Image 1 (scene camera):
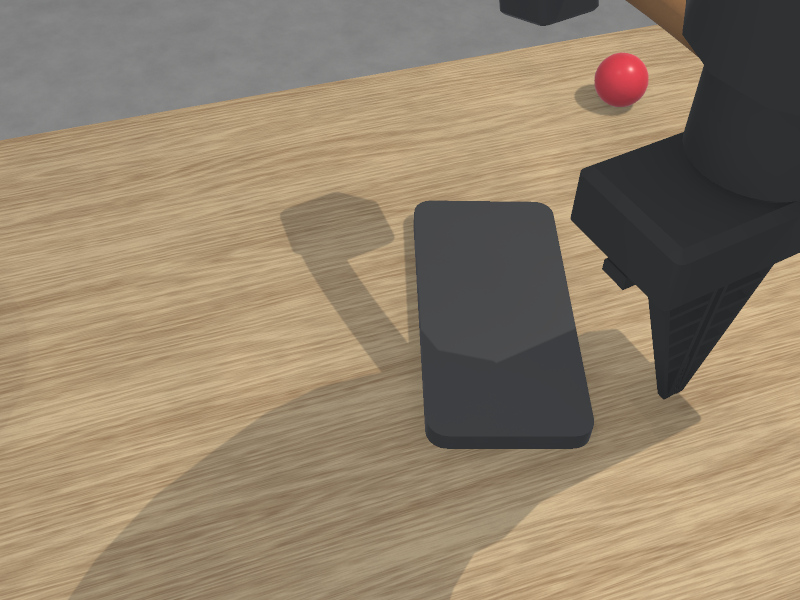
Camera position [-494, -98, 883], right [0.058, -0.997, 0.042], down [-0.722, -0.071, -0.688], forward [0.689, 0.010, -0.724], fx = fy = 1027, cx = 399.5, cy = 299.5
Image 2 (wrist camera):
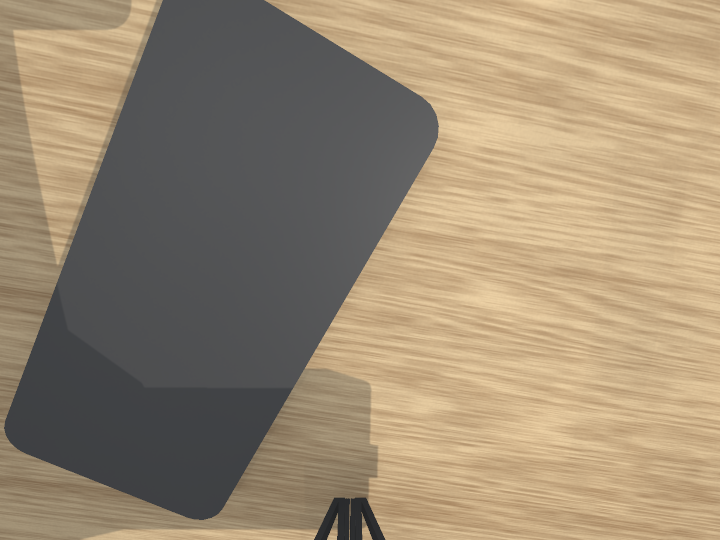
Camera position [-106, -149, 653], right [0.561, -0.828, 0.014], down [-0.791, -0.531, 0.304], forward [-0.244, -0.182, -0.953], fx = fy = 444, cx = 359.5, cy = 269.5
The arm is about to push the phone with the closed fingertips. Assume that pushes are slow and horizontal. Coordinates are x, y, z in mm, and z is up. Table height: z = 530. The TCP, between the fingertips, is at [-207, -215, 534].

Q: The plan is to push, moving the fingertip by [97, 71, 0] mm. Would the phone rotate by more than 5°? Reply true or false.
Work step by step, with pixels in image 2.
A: The push goes from [350, 502] to [329, 129].
In image 2, it goes mostly up.
The center of mass is at [204, 291].
The push's line passes right of the center of mass.
Pushing up, right of the center of mass, turns it counterclockwise.
Answer: true

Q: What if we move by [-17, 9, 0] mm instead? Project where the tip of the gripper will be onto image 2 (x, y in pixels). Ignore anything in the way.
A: [302, 523]
